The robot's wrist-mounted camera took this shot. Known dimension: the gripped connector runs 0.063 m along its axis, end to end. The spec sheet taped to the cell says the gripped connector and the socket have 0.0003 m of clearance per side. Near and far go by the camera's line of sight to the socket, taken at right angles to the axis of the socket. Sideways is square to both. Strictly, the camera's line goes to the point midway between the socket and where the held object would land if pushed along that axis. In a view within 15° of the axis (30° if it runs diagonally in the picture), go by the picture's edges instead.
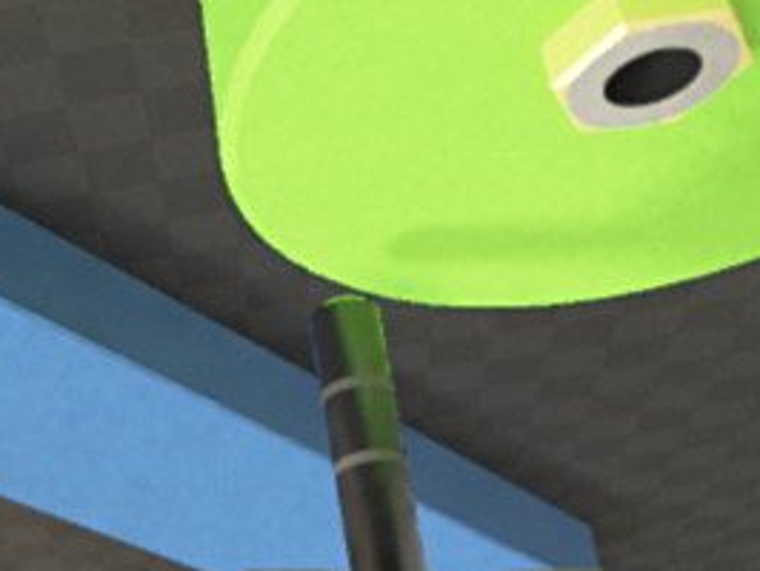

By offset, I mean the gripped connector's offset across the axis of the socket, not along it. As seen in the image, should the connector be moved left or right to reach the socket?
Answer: Right
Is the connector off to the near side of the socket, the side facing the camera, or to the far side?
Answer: far
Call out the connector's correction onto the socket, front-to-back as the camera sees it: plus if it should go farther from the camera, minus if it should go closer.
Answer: -18.3 mm
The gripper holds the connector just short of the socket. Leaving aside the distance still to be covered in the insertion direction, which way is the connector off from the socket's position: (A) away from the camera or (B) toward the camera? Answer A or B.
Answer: A
